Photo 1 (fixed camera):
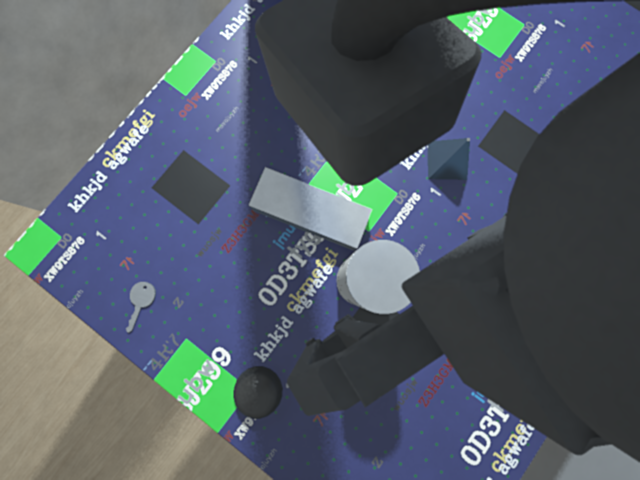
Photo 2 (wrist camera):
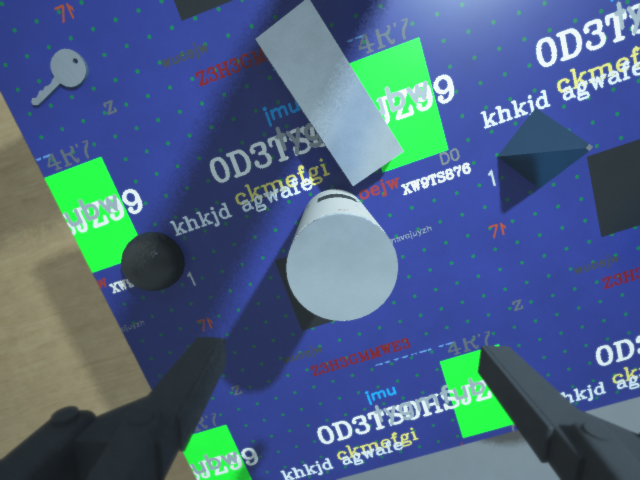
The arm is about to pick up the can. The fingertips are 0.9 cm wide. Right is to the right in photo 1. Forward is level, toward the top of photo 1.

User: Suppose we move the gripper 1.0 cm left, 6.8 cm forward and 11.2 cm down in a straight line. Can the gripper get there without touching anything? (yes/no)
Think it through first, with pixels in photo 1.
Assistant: Path of the gripper's tip: (413, 282) to (364, 207)
Height above the table: 19.9 cm to 8.6 cm
Nothing is in the way.
Answer: yes
